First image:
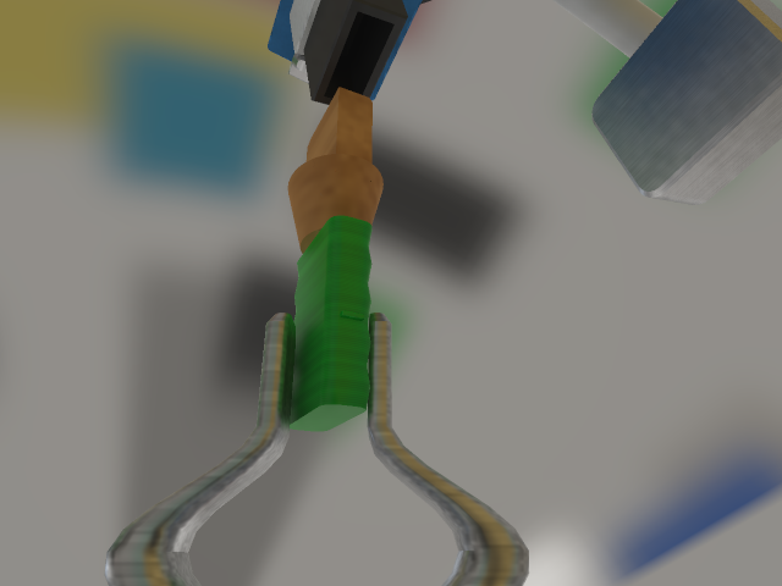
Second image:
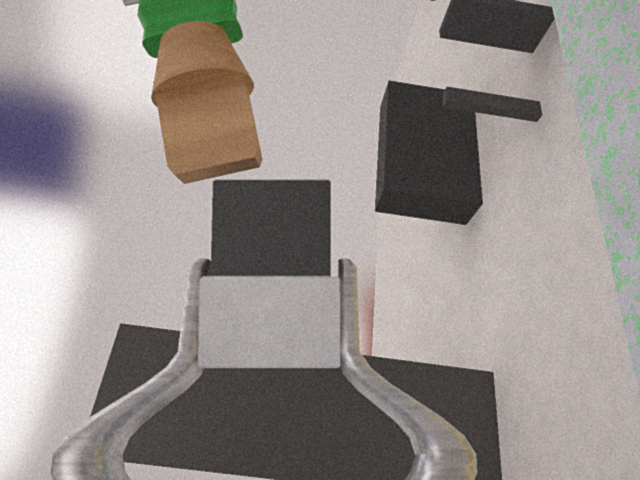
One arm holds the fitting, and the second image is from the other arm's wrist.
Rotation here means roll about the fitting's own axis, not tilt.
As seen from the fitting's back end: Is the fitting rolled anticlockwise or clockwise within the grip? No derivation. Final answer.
clockwise
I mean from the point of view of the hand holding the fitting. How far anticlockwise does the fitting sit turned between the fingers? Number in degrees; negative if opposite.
-26
